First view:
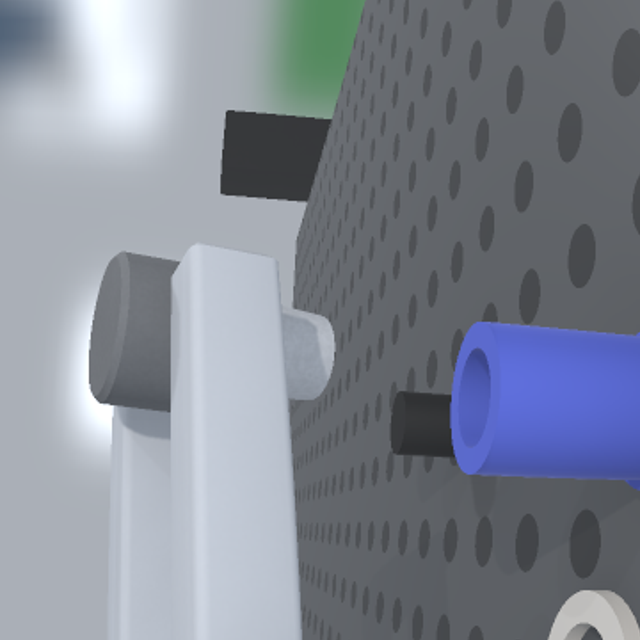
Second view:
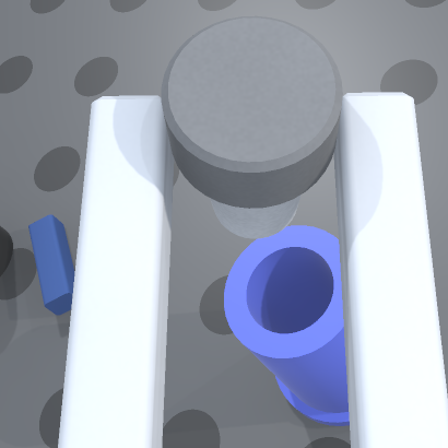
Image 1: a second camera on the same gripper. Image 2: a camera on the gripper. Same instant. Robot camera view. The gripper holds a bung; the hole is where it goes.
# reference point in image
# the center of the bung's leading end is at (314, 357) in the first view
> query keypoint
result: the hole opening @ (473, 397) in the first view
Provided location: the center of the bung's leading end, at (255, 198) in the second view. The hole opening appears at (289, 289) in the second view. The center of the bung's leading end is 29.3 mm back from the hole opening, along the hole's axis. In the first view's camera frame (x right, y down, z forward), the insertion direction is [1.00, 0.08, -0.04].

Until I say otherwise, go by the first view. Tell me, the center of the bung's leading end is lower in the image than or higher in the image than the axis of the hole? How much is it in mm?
Higher, 5 mm
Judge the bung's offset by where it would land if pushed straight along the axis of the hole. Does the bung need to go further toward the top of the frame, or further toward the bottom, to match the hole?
Further toward the bottom
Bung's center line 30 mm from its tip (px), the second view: (252, 110)
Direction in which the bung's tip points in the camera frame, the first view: [0.94, 0.15, 0.29]
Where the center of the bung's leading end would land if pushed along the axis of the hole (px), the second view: (306, 269)
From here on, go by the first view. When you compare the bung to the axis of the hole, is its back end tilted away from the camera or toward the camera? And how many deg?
Toward, 20°
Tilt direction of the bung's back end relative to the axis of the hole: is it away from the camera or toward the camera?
Toward
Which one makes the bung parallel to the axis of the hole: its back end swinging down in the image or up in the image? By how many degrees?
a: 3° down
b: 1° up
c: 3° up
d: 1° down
a
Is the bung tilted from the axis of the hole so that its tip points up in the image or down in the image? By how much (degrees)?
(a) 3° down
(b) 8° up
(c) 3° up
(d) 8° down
a
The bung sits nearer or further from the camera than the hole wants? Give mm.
Nearer, 1 mm.
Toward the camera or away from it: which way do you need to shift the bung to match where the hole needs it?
Away
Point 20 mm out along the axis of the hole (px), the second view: (254, 244)
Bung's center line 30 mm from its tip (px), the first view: (143, 332)
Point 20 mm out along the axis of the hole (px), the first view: (364, 389)
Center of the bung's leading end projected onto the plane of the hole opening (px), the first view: (478, 370)
